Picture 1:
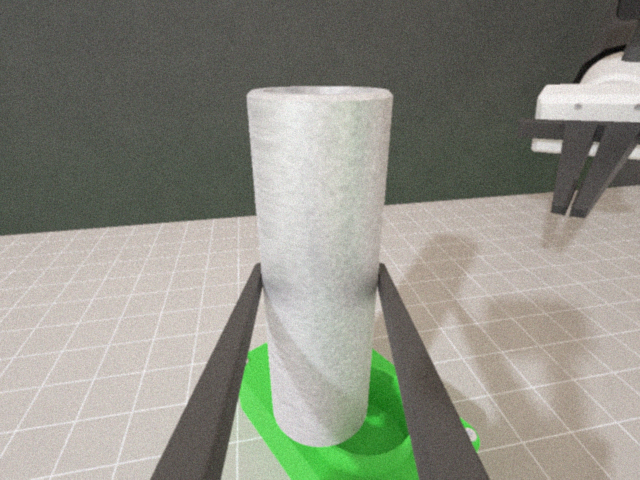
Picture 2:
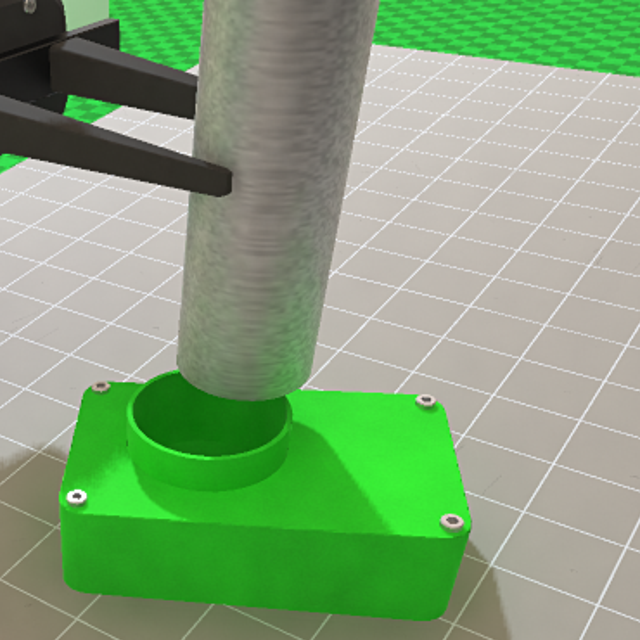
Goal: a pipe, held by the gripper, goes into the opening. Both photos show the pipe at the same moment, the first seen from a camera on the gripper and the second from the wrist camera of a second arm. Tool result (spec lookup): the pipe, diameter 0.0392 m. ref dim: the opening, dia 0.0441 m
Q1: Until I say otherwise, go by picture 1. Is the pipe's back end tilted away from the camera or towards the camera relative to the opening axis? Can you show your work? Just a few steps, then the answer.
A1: If it were straight, the pipe would be seen about 37° from end-on
It's seen about 39° from end-on
Its back end leans 39 - 37 = 2° away from the camera, so its tip points towards the camera
So: away
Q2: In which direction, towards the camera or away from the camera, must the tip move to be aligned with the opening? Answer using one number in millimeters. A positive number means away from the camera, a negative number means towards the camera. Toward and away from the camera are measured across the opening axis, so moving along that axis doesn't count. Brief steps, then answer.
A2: Picture 1: tip at [320, 402], opening at [362, 405]
Picture 2: tip at [243, 362], opening at [208, 410]
Let g be the gap along the axis, d the offset away from picture 1's camera, and s the offset to the right in picture 1
s ≈ -18.2 mm
In picture 1 it looks -1.4 mm out along the axis: 0.61 g + 0.79 d + 0.07 s = -1.4
In picture 2 it looks 14.6 mm out along the axis: 0.82 g - 0.4 d - 0.41 s = 14.6
Solving: g = 6.3 mm, d = -5.0 mm
So: 5.0
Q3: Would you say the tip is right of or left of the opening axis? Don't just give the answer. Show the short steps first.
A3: Tip at [320, 402], opening at [362, 405]
Gap along the axis ≈ 6.3 mm
Pushed straight in, it lands at [320, 412]
Its miss has a component of 42.2 px left
Scale that way ≈ 2.32 px/mm
Offset = 42.2 / 2.32 = 18.2 mm
So: left
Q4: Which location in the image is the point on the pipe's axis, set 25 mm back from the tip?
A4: [320, 357]
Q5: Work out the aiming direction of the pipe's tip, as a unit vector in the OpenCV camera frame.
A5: [0.00, 0.90, 0.44]
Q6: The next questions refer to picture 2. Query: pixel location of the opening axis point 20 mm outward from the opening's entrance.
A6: [212, 350]
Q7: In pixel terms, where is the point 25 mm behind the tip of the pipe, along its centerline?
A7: [253, 286]
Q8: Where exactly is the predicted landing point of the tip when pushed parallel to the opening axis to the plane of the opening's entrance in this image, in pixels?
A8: [241, 380]
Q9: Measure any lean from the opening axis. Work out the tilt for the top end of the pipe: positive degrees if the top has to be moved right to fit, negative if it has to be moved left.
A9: -2°
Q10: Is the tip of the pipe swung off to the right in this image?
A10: No.
